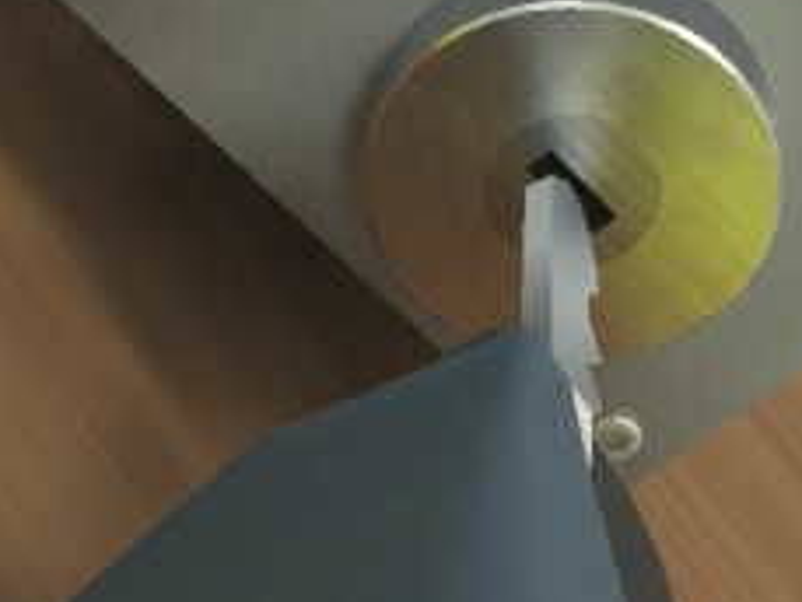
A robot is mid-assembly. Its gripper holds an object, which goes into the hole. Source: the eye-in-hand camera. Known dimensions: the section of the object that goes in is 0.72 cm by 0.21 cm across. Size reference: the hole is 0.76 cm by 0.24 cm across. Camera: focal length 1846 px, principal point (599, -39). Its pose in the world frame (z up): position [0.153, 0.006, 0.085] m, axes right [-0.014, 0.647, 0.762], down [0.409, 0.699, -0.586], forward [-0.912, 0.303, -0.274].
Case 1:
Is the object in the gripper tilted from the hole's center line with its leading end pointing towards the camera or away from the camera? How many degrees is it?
away, 3°
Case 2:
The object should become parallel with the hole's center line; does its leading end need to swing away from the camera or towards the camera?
towards
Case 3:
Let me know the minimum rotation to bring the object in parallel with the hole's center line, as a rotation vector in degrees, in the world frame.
[0, 3, 1]
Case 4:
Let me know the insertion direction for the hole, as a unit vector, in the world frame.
[-1.00, -0.02, 0.00]
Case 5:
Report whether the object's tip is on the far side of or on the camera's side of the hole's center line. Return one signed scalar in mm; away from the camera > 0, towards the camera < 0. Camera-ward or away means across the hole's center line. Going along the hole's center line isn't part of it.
0
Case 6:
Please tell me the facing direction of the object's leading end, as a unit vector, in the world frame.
[-1.00, 0.00, -0.05]
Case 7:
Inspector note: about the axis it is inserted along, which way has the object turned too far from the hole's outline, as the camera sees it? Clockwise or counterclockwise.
clockwise
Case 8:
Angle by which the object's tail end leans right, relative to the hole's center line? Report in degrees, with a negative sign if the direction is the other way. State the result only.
1
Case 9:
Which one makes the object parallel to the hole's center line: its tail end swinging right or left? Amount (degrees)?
left, 1°
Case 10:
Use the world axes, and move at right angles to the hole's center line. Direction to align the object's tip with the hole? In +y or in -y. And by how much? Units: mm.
+y, 1 mm
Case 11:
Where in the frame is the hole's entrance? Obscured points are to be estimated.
(572, 192)
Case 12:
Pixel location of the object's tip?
(562, 200)
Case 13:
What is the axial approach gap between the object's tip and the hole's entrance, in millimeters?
1 mm
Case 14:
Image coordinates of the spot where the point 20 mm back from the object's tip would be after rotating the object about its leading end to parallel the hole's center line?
(555, 371)
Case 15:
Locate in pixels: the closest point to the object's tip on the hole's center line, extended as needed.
(571, 201)
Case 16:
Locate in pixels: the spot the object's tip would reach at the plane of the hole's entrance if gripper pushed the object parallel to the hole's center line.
(562, 190)
